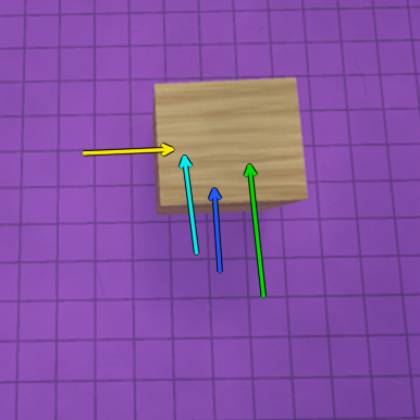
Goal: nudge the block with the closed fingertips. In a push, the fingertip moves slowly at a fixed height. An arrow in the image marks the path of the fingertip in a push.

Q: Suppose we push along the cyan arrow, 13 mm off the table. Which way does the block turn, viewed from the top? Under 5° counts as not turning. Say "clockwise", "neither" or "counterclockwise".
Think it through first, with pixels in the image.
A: The push goes from [196, 252] to [184, 157].
In the image, it goes mostly up.
The center of mass is at [217, 155]. Projected to the push's height, it's at [212, 161].
The push's line passes left of the center of mass.
Pushing up, left of the center of mass, turns it clockwise.
Answer: clockwise
